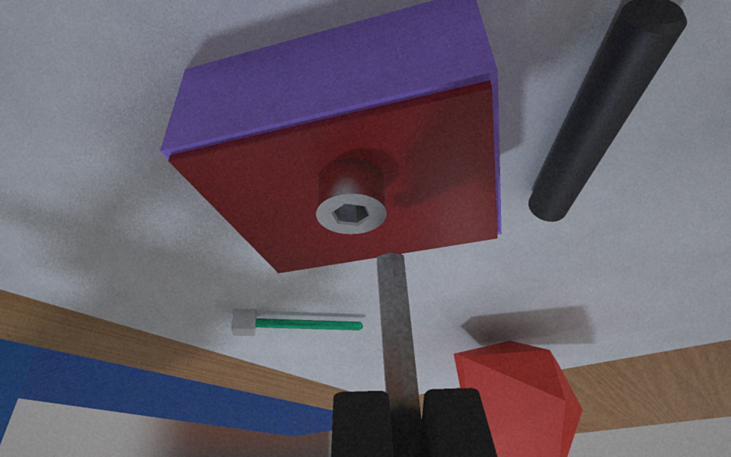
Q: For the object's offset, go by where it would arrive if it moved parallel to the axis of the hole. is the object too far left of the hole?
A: no
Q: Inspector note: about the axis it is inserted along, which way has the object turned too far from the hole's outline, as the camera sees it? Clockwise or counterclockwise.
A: clockwise
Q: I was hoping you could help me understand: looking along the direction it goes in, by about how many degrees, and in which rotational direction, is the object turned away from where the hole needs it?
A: 15° clockwise
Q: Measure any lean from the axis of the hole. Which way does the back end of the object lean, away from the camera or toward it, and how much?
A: Away from the camera, 2 degrees.
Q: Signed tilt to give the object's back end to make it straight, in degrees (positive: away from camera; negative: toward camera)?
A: -2°
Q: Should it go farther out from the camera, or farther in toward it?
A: Farther in toward the camera, 12.7 mm.
